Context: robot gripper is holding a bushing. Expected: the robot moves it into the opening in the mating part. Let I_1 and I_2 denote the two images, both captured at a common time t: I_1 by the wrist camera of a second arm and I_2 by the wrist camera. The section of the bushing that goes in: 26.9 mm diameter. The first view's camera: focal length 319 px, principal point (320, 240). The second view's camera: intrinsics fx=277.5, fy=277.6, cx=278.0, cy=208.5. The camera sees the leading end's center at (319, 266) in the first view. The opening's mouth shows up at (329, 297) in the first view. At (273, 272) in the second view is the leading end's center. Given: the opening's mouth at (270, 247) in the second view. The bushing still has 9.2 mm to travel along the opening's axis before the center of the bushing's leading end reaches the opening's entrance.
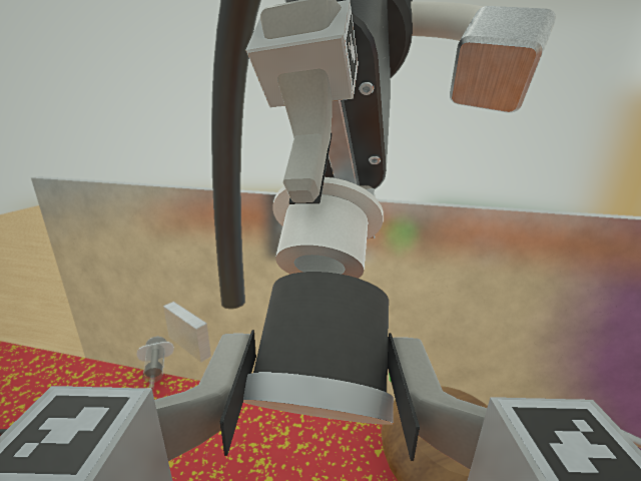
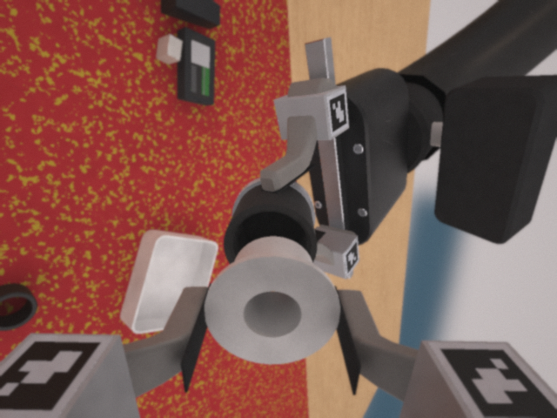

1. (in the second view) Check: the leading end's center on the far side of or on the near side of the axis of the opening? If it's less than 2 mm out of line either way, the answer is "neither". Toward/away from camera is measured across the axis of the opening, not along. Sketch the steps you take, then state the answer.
The second view: leading end at (273, 272), opening at (270, 247)
The first view: leading end at (319, 266), opening at (329, 297)
Let g be the gap along the axis, d the offset away from the second view's camera, and s the offset to the right in the second view
s ≈ 2.0 mm
In the second view it looks 8.0 mm out along the axis: 0.51 g + 0.86 d - 0.02 s = 8.0
In the first view it looks 8.8 mm out along the axis: 0.93 g - 0.11 d + 0.35 s = 8.8
Solving: g = 9.2 mm, d = 3.9 mm
Answer: Far side
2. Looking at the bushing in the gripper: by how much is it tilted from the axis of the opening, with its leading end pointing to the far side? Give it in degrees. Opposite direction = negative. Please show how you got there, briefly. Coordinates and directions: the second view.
If it were straight, the bushing would be seen about 36° from end-on
It's seen about 35° from end-on
Its rear end leans 36 - 35 = 1° to the near side, so its leading end points to the far side
Answer: +1
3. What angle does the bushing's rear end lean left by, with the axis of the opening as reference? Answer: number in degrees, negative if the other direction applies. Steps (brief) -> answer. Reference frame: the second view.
Leading end at (273, 272)
10 mm back along its center line: (273, 291)
If it were straight, that would be at (271, 292)
The difference has a component of 1.1 px right
At about 3.33 px/mm, that's 1.1 / 3.33 = 0.3 mm
Its rear end leans asin(0.3 / 10) = 2° that way, so its leading end points left
Answer: -2
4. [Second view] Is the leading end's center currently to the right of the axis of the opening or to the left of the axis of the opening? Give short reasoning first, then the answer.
Leading end at (273, 272), opening at (270, 247)
Gap along the axis ≈ 9.2 mm
Pushed straight in, it lands at (274, 257)
Its miss has a component of 5.6 px right
Scale that way ≈ 2.77 px/mm
Offset = 5.6 / 2.77 = 2.0 mm
Answer: Right
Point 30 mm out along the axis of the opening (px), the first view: (340, 214)
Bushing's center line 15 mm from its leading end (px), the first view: (325, 225)
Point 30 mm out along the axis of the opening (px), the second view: (263, 307)
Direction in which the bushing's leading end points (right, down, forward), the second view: [0.00, -0.37, 0.93]
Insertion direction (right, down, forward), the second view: [0.03, -0.39, 0.92]
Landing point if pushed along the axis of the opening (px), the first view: (315, 294)
